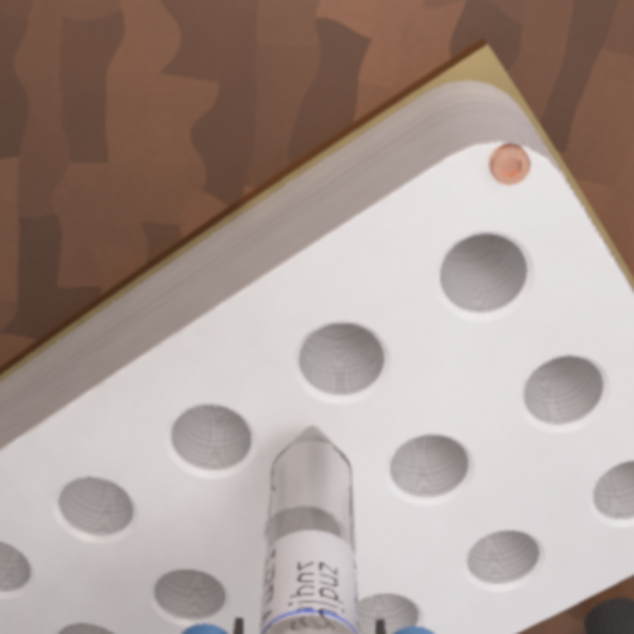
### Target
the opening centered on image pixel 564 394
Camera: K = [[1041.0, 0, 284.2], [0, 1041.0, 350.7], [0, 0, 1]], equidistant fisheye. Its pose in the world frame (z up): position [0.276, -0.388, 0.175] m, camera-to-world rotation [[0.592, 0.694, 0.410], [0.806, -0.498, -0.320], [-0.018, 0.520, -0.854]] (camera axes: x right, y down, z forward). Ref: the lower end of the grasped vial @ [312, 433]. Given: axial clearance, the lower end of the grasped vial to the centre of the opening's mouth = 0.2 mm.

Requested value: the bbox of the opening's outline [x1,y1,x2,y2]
[524, 359, 604, 428]
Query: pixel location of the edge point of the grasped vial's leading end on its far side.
[314, 441]
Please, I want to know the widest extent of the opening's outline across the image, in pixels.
82 px
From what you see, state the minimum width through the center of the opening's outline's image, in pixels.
66 px
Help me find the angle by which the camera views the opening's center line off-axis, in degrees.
36°
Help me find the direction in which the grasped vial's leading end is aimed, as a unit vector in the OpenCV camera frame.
[0.03, -0.49, 0.87]
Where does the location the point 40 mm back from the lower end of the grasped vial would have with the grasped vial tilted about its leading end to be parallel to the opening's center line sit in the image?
[313, 607]
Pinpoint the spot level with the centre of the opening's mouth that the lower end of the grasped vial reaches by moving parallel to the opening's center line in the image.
[312, 432]
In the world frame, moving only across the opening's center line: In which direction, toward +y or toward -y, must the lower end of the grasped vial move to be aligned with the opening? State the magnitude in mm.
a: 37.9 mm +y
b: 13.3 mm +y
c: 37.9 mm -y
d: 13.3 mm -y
a
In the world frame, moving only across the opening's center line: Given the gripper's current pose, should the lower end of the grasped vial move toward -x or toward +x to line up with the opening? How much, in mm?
+x, 18.1 mm
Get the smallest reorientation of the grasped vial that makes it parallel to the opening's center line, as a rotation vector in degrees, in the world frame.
[1, 2, 0]
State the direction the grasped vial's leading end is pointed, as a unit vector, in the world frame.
[0.03, -0.01, -1.00]
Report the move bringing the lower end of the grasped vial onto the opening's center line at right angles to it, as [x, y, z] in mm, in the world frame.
[18.1, 37.9, 0.0]
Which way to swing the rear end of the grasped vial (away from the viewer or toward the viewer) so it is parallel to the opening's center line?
Away
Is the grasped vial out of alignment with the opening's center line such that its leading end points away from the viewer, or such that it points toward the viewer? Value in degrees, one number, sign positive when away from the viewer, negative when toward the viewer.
2
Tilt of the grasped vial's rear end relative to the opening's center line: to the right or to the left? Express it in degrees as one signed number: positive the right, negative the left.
0
